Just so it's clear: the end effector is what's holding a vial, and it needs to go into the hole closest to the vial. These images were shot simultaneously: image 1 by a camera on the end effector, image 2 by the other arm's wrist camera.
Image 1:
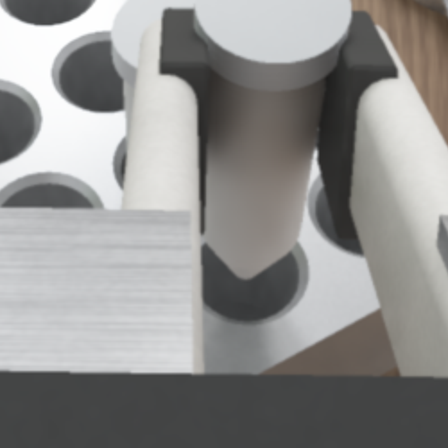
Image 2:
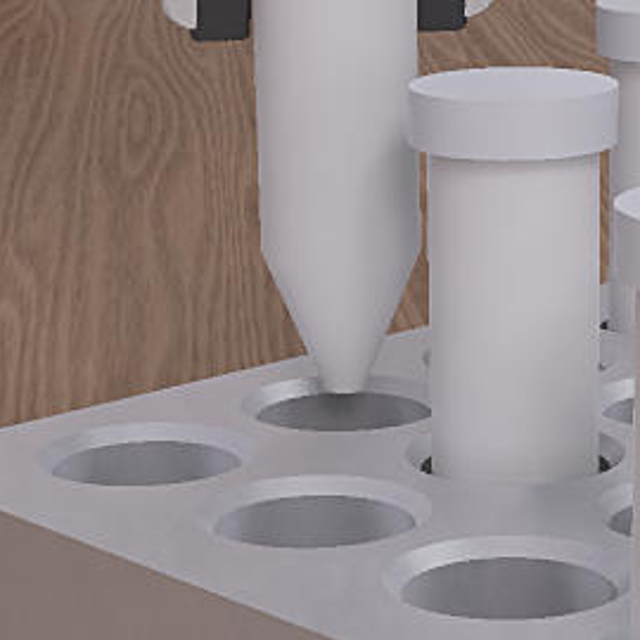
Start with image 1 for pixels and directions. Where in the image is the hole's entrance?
(246, 268)

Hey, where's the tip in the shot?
(245, 268)

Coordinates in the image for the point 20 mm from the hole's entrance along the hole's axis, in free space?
(253, 203)

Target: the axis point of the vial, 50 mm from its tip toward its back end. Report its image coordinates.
(265, 78)

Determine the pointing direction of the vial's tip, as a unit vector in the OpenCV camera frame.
[-0.01, 0.62, 0.79]

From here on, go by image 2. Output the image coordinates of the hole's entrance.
(343, 402)

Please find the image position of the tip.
(344, 388)

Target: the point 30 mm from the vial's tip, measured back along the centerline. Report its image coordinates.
(337, 100)

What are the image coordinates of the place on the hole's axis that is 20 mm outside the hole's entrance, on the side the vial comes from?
(338, 212)

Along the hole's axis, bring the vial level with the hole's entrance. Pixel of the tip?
(344, 399)

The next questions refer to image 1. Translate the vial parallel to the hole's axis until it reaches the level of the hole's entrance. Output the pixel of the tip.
(244, 272)

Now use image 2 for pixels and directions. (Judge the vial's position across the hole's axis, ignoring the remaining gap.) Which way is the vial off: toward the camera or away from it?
Away from the camera, 0.8 mm.

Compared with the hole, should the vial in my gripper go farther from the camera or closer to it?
It should go closer to the camera.

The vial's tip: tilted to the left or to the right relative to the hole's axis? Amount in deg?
left, 0.2°

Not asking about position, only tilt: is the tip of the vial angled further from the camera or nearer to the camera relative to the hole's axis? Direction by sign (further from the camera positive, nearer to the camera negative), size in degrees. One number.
0.0
